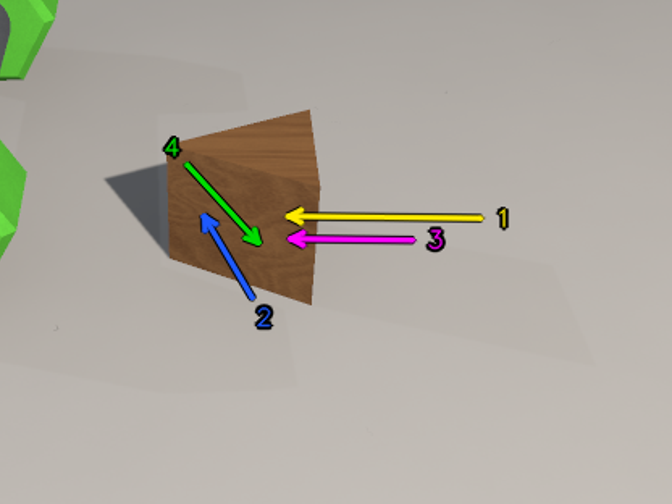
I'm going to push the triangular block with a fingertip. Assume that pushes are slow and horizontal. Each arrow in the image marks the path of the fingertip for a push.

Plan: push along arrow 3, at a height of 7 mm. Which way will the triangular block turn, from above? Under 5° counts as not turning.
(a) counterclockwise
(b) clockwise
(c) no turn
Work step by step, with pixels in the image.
The push goes from (412, 240) to (290, 238).
In the image, it goes mostly left.
The center of mass is at (262, 204). Projected to the push's height, it's at (261, 238).
The push's line passes through the center of mass.
Pushing left, through the center of mass, slides it with almost no turn.
Answer: c
